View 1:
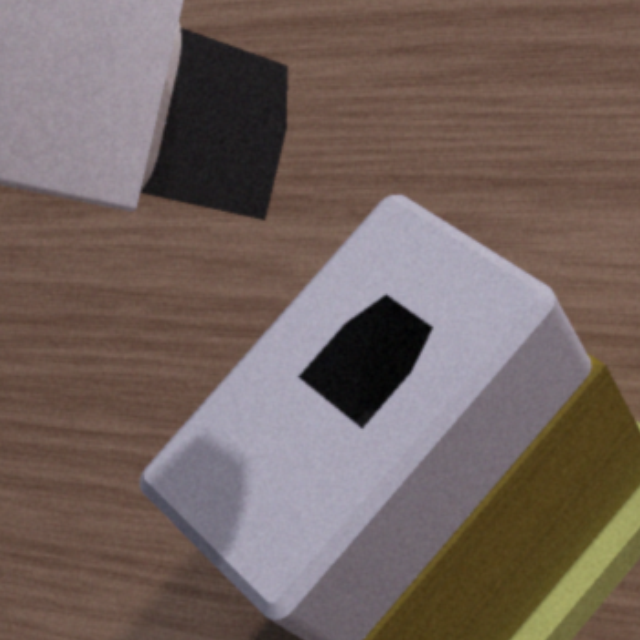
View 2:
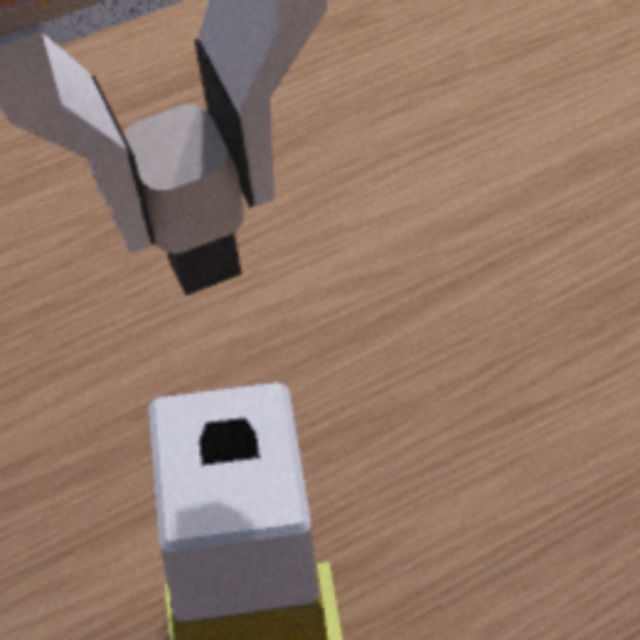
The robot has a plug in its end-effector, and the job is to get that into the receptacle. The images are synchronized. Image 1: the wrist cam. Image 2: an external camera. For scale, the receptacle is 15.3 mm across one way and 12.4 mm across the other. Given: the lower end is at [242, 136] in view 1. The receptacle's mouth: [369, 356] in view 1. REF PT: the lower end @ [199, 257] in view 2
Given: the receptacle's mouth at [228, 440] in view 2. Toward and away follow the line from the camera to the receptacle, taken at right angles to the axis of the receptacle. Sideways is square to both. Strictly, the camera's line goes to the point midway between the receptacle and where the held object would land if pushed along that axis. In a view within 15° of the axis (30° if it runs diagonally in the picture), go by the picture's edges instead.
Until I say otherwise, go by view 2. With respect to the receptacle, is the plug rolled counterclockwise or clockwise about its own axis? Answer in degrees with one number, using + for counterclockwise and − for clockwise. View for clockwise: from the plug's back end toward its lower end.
+16
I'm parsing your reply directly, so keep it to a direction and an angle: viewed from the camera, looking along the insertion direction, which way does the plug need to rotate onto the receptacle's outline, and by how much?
clockwise 16°
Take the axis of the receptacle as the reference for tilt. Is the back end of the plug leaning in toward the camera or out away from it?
toward
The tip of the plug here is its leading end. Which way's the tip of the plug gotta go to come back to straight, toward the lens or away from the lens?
Toward
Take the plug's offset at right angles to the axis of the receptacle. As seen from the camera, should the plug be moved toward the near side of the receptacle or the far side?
near
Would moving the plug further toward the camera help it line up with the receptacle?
Yes
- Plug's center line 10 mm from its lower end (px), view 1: [167, 115]
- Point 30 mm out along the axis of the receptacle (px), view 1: [265, 235]
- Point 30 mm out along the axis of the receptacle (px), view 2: [209, 322]
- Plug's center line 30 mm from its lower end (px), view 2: [180, 169]
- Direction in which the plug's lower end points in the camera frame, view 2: [-0.06, 0.39, 0.92]
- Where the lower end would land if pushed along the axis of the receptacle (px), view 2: [226, 427]
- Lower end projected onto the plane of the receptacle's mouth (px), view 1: [393, 328]
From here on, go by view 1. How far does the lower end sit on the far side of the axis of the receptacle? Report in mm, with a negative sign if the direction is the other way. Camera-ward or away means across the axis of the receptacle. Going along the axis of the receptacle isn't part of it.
+0.9
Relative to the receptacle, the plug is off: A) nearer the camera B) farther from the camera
B
